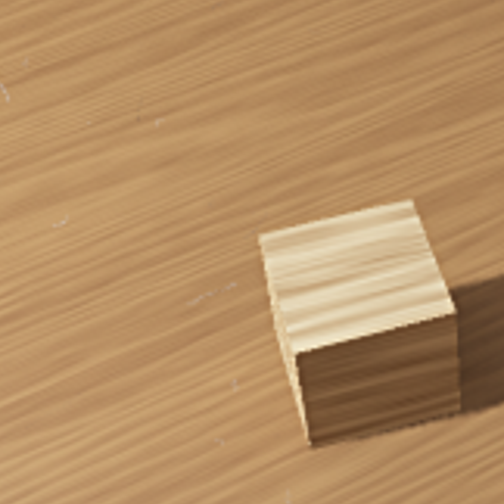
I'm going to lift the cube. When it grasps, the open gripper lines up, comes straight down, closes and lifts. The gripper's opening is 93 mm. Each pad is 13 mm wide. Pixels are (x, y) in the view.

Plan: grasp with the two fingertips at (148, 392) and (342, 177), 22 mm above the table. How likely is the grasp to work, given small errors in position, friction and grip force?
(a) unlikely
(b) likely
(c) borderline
a
